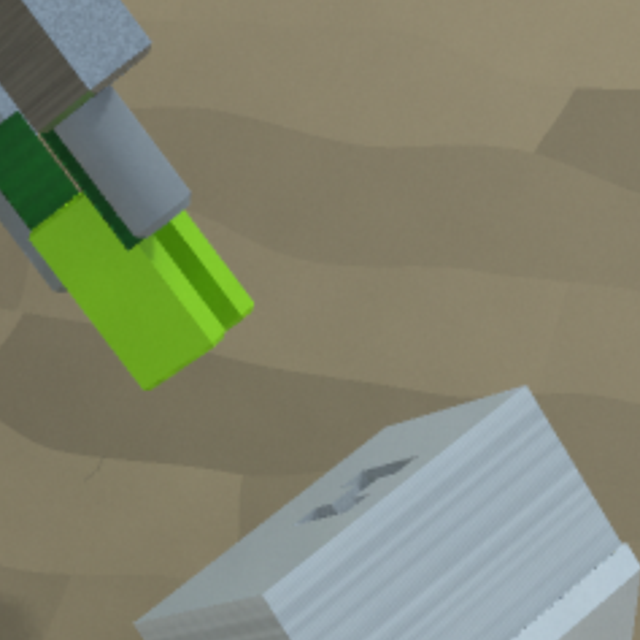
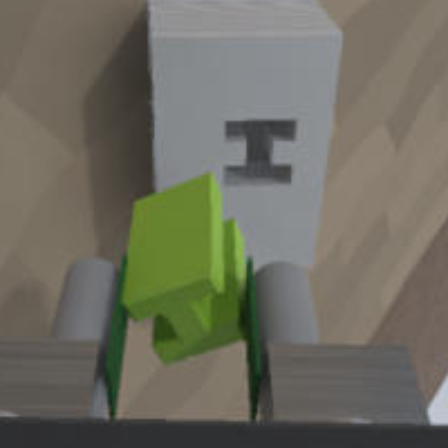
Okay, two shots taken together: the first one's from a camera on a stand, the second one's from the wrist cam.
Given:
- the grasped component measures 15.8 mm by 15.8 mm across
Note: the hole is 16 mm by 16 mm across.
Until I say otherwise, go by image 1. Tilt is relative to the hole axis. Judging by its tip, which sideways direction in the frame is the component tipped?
Right

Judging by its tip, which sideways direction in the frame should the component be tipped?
Left

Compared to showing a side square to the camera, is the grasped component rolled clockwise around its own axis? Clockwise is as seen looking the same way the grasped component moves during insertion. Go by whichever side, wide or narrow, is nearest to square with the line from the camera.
yes

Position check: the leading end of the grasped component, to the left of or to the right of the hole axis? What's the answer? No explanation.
left

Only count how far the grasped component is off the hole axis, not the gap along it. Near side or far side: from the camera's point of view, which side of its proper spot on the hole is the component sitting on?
Far side

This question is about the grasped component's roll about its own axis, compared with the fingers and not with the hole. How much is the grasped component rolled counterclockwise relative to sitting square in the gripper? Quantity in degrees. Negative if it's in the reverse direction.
26

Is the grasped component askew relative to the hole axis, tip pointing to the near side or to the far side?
near side

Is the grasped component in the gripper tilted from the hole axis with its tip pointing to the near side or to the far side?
near side

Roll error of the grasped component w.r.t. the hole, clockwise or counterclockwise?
counterclockwise
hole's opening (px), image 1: (354,491)
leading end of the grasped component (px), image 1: (201,350)
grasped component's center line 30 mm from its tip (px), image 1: (85,196)
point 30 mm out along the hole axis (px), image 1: (252,324)
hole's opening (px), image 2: (259,153)
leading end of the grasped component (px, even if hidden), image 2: (190,217)
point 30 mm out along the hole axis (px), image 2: (281,220)
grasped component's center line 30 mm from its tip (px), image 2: (186,319)
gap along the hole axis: 28.8 mm
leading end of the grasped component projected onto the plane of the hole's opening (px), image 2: (182,153)
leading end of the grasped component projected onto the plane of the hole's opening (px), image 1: (297,505)

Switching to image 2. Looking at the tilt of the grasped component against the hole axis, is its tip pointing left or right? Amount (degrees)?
right, 5 degrees
